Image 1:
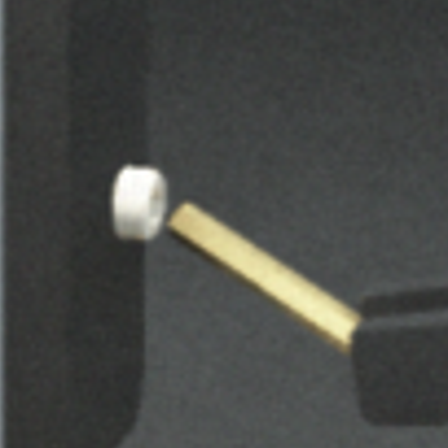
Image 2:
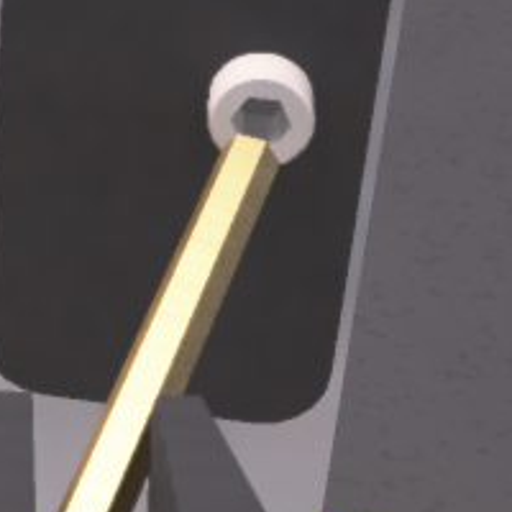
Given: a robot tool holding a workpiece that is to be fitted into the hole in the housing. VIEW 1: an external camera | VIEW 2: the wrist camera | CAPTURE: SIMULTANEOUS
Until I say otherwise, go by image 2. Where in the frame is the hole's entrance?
(261, 122)
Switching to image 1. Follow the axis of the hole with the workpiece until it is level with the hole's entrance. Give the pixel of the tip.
(154, 216)
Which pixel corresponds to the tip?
(177, 218)
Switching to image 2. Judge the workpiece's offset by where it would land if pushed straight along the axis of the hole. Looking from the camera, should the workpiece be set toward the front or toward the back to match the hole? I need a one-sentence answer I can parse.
It should be set toward the front.
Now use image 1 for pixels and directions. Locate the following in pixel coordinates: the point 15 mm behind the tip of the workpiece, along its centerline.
(265, 277)
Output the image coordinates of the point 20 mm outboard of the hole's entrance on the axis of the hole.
(301, 220)
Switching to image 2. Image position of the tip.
(252, 152)
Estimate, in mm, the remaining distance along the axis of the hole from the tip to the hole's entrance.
3.2 mm
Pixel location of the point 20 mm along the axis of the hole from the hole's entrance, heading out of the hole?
(260, 243)
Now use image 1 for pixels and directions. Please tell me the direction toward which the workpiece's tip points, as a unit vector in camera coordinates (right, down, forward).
[-0.78, -0.51, 0.36]
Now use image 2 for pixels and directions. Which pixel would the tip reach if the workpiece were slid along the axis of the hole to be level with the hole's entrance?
(252, 135)
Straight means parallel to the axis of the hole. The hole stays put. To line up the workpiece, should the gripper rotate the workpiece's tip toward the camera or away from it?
Rotate the tip 21° away from the camera.
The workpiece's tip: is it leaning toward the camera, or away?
toward
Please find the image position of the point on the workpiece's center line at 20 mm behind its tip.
(171, 337)
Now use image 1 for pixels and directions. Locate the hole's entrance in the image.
(155, 205)
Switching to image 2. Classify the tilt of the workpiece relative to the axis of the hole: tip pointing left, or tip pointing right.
Right
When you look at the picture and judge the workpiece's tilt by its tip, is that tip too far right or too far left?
The tip is too far right.
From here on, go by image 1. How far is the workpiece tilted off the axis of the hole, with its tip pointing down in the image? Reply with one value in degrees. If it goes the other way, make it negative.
-26
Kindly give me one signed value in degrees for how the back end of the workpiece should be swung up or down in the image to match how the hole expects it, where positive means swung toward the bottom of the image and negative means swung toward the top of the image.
-26°
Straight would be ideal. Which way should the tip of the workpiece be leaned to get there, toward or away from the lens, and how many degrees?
Toward the lens, 9°
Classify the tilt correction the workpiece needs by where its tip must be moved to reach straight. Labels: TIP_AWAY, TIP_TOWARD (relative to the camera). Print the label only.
TIP_TOWARD
